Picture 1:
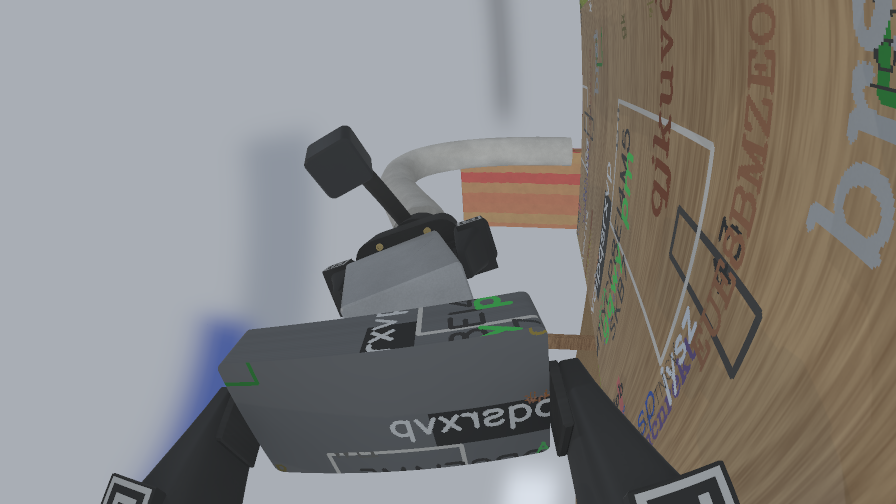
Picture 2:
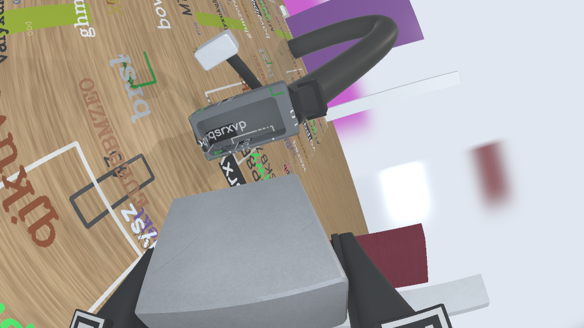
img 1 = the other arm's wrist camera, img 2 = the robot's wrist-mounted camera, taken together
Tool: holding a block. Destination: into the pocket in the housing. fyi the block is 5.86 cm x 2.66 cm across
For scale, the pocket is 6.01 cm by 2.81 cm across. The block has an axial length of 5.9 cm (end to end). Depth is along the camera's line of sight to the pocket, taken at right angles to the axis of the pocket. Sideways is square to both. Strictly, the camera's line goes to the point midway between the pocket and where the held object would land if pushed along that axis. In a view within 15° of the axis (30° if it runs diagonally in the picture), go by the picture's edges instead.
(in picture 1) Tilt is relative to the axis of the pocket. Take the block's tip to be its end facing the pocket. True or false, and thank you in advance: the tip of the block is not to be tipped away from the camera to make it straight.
False
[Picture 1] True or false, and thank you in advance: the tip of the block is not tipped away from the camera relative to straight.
True
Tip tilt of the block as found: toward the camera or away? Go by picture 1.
As found, the tip is tilted 4° toward the camera.
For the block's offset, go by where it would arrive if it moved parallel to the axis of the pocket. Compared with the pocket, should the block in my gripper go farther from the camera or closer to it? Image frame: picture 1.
It should go closer to the camera.
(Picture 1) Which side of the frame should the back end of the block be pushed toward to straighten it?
Right
